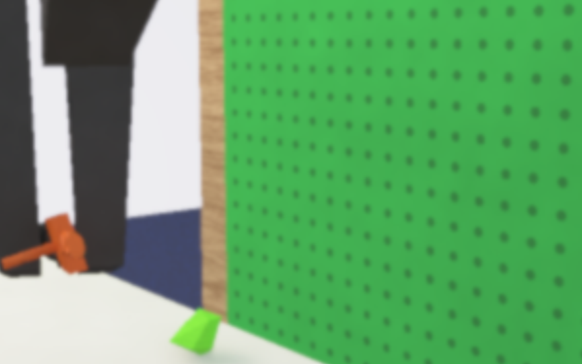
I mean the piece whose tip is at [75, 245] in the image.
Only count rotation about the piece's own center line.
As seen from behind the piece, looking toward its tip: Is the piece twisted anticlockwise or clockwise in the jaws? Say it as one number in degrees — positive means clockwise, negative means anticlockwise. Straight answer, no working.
16
